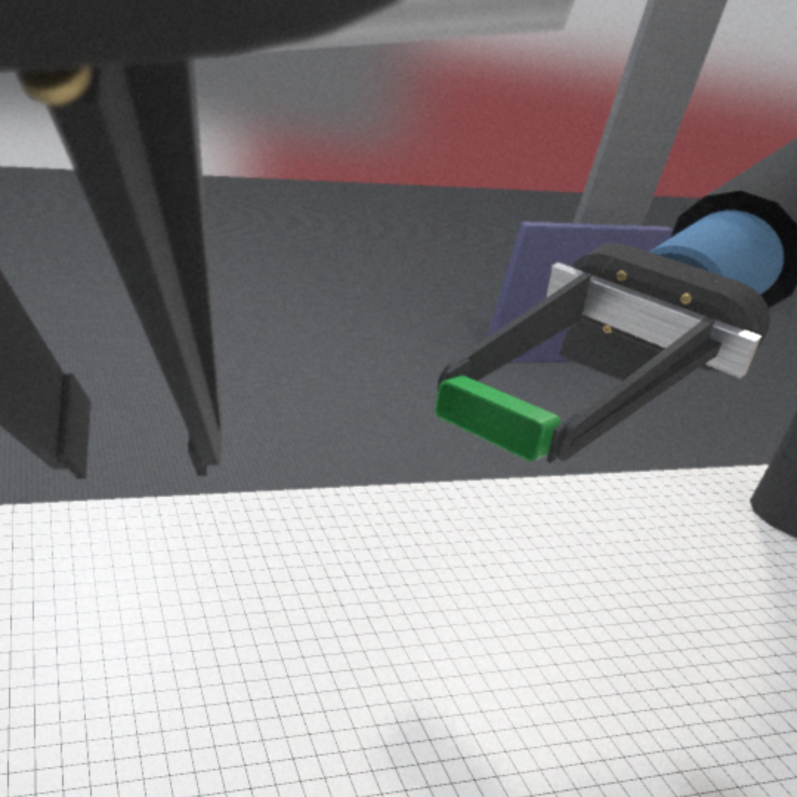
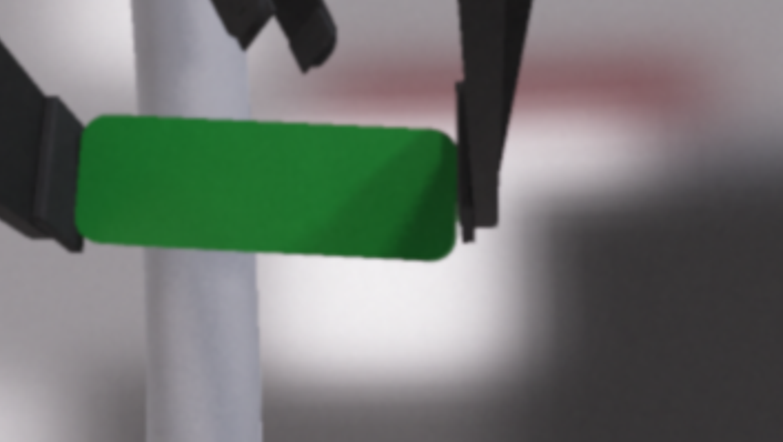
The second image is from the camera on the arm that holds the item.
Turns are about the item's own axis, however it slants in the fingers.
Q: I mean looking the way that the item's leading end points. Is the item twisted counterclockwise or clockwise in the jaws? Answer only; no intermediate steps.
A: Clockwise
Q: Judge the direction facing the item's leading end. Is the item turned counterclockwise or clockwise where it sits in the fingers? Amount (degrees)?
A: 5° counterclockwise
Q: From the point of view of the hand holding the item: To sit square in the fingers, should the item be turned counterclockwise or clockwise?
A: Counterclockwise
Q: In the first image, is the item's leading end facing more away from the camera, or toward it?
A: Toward
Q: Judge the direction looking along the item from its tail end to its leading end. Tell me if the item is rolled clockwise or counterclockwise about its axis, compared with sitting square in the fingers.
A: Clockwise
